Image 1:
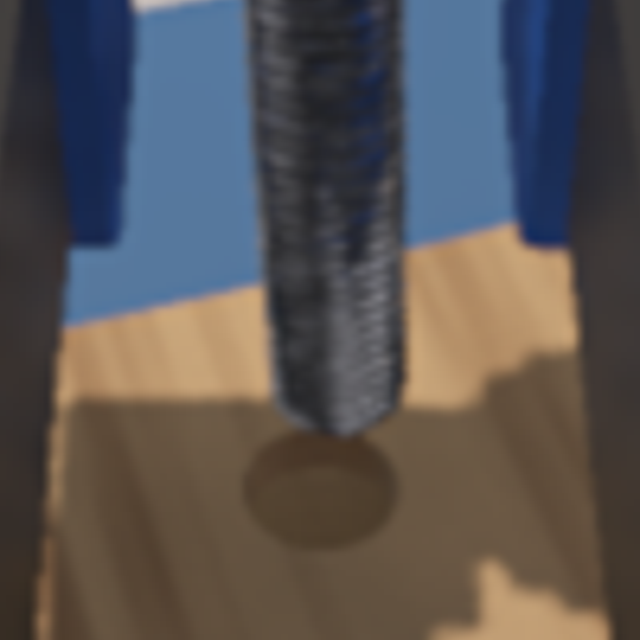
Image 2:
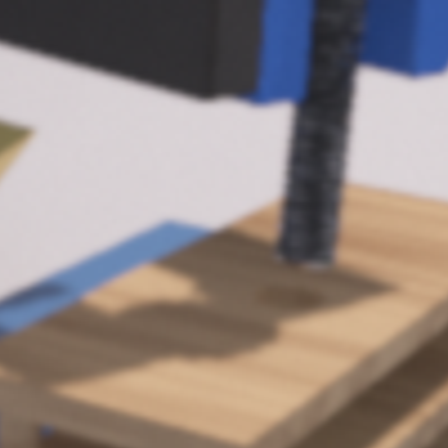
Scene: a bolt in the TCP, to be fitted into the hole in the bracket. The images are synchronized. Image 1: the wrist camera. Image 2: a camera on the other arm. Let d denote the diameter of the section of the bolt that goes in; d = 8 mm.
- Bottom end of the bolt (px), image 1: (338, 385)
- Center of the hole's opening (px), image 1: (321, 487)
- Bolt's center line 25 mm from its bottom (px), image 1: (326, 70)
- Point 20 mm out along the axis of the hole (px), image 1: (319, 269)
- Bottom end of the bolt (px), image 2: (305, 258)
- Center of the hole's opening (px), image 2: (290, 297)
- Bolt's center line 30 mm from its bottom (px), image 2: (333, 13)
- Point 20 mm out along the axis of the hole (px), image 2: (301, 141)
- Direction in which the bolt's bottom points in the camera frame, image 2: [-0.07, 0.94, 0.33]
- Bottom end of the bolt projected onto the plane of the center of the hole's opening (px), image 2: (301, 305)
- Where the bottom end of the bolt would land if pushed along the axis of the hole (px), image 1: (338, 447)

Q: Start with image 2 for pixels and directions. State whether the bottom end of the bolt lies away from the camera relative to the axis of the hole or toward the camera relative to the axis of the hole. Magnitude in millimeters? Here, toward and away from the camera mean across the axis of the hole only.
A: Toward, 3 mm

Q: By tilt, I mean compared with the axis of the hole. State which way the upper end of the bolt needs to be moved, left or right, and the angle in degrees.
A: Left, 2 degrees

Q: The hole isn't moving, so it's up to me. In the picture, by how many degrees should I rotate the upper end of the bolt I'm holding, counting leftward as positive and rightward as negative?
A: 2°
